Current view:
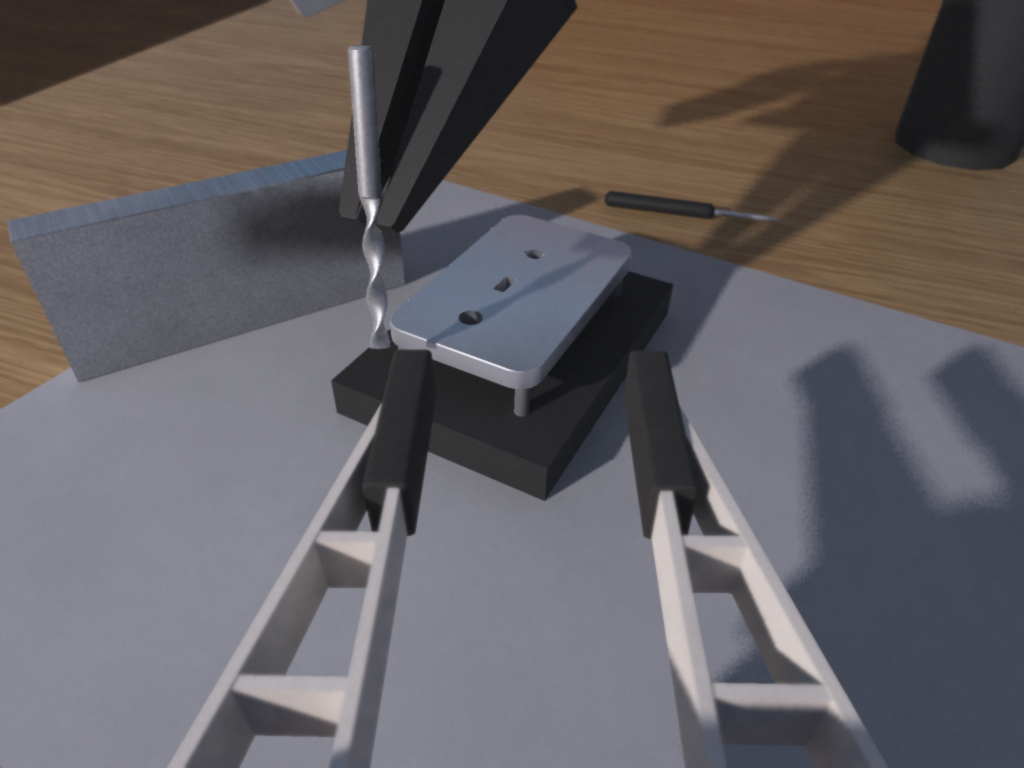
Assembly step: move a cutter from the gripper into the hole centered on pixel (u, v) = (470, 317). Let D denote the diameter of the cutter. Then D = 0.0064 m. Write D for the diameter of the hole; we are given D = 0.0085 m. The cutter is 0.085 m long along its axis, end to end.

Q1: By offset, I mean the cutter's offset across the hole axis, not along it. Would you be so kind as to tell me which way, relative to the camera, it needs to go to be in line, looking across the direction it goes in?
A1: Away from the camera
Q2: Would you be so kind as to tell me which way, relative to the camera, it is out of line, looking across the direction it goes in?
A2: Toward the camera
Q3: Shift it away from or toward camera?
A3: Away
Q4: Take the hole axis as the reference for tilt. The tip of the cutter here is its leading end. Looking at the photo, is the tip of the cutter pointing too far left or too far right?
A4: It's pointing too far left.
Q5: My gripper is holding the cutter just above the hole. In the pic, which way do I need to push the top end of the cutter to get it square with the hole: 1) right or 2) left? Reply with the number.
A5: 2
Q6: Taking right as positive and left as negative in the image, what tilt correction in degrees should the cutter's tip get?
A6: 2°
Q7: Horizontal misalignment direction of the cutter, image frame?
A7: left
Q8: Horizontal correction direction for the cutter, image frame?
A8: right
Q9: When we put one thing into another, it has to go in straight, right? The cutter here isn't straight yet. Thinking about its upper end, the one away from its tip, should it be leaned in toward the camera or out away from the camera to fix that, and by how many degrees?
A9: In toward the camera, 12 degrees.
